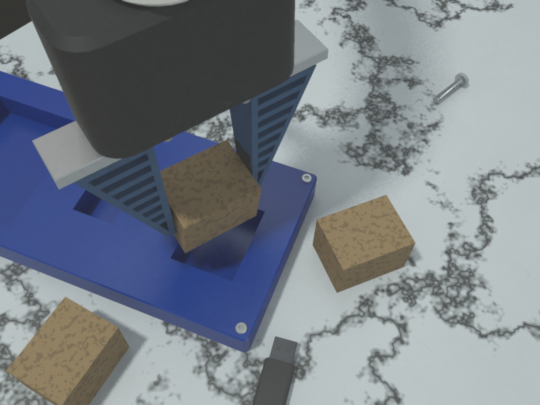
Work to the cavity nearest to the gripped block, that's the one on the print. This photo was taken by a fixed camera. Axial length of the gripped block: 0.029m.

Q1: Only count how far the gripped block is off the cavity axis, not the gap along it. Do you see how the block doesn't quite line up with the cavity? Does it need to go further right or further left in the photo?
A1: It needs to go further right.
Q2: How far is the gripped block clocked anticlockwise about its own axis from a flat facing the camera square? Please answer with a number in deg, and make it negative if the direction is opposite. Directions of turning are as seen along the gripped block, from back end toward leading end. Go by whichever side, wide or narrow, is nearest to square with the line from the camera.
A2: 31.4
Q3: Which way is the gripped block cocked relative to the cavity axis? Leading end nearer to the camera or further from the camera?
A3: Further
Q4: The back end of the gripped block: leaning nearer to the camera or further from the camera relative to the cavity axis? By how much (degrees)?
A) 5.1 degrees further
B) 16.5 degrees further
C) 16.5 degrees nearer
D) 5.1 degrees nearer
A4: D
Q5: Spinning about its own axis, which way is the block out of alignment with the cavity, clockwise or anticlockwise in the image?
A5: It's out clockwise.
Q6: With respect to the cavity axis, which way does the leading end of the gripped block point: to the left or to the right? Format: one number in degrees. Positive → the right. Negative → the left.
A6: -4.4
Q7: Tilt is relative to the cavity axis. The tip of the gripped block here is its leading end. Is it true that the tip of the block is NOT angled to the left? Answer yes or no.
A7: no
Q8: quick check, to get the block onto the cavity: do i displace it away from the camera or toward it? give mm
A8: toward the camera, 5 mm
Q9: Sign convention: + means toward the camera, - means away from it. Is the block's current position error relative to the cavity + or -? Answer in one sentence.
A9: The error is -.
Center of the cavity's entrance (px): (218, 234)
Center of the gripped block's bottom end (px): (205, 209)
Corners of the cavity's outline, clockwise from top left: (206, 191), (265, 211), (232, 281), (170, 258)
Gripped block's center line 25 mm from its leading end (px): (206, 186)
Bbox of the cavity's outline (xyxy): [170, 191, 265, 281]
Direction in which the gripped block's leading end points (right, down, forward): [-0.11, 0.45, 0.89]
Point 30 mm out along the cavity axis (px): (215, 205)
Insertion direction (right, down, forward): [-0.02, 0.52, 0.85]
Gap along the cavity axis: 19 mm
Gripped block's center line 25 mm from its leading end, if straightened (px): (201, 182)
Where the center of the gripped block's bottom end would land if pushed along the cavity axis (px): (208, 227)
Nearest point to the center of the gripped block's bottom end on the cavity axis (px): (216, 216)
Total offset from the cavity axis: 7 mm
